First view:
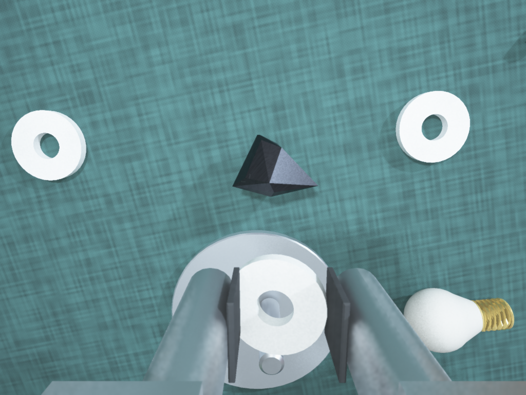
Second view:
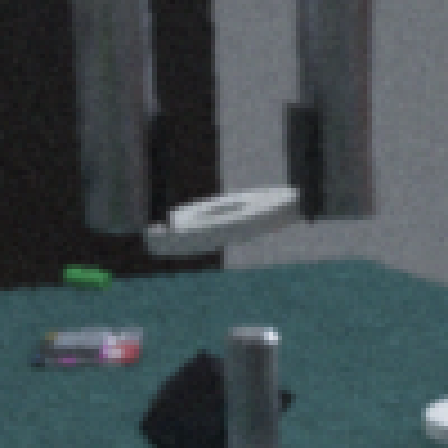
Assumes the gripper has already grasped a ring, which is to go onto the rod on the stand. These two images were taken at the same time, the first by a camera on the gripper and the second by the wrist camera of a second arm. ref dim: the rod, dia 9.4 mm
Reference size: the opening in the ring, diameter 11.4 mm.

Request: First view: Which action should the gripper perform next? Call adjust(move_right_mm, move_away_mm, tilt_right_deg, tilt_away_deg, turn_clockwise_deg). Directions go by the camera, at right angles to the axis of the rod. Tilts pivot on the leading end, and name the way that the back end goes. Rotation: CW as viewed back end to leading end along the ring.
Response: adjust(-2.9, 32.1, 12, 1, 0)
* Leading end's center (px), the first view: x=277, y=300
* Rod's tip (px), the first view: x=271, y=365
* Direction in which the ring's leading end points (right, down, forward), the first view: [0.20, -0.19, 0.96]
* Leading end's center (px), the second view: x=226, y=233
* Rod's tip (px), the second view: x=249, y=331
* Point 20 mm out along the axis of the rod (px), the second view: x=245, y=218
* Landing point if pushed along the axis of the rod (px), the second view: x=229, y=297
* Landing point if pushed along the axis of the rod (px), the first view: x=275, y=282
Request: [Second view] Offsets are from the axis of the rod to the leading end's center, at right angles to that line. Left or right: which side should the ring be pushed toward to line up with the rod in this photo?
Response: right
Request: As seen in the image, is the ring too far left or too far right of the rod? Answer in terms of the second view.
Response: Too far left
